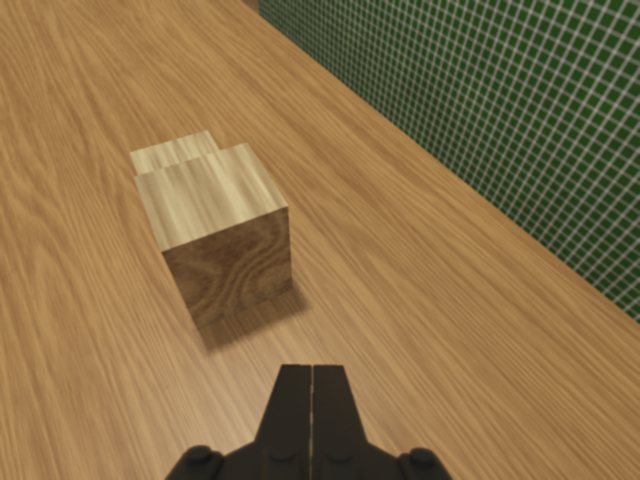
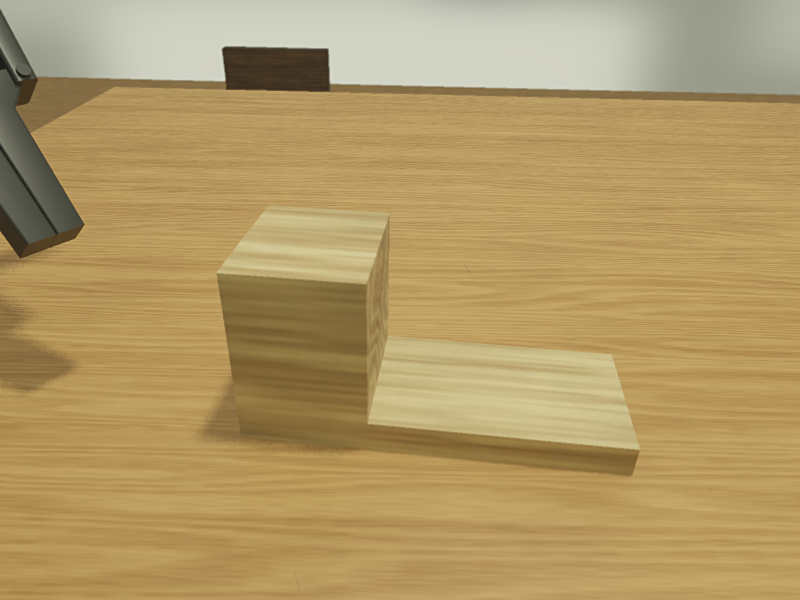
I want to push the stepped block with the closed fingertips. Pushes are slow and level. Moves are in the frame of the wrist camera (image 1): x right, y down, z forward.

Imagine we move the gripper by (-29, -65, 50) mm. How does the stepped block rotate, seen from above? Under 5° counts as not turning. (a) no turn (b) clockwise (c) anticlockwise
c

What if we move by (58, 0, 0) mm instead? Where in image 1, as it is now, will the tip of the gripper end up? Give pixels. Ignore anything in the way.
(497, 384)

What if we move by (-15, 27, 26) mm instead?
(274, 433)

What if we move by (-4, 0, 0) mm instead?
(298, 384)

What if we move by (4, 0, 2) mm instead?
(323, 381)

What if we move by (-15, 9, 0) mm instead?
(265, 413)

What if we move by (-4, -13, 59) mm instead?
(306, 311)

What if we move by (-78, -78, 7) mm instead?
(76, 141)
